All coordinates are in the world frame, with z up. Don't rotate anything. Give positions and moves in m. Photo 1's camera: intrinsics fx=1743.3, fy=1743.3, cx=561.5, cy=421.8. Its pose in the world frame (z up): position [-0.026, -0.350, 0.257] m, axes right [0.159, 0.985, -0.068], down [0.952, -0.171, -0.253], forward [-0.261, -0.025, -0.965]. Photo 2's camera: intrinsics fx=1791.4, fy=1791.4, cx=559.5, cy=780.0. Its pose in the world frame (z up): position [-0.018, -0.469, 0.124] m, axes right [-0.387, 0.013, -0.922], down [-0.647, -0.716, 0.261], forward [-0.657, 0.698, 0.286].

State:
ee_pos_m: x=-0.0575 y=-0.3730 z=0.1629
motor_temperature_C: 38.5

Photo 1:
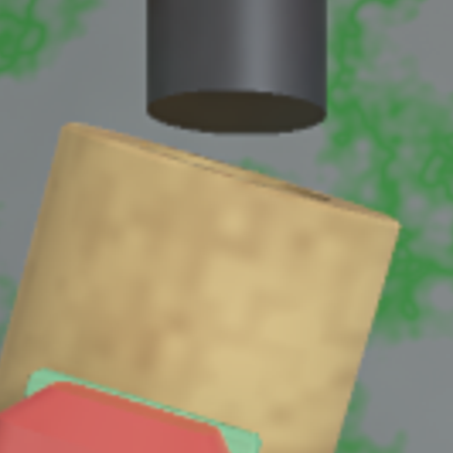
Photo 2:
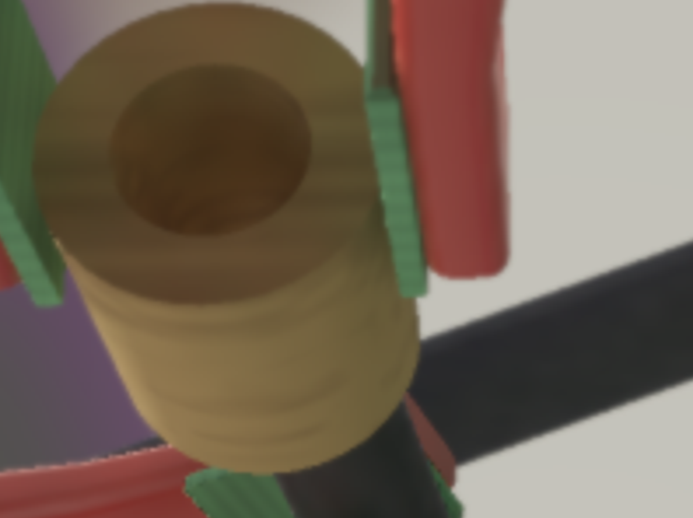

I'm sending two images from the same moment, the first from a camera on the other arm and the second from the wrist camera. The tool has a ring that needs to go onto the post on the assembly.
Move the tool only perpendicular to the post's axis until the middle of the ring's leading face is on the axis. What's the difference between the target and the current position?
x=-0.0003 y=-0.0003 z=-0.0016
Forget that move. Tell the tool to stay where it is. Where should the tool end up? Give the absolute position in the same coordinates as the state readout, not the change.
x=-0.0575 y=-0.3730 z=0.1629
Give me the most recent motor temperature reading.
38.5 C
